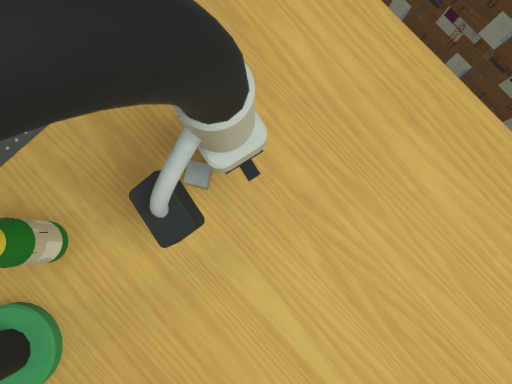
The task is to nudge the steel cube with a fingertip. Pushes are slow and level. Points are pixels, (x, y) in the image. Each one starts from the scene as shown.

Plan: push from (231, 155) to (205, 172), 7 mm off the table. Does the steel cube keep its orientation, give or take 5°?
Yes.

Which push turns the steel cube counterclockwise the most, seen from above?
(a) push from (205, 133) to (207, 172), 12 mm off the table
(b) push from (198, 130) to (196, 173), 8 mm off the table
(b)

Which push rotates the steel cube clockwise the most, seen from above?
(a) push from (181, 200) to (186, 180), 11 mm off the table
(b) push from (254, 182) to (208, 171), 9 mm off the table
(a)

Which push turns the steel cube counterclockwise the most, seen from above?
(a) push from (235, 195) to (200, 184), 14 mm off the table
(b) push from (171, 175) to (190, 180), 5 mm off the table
(b)
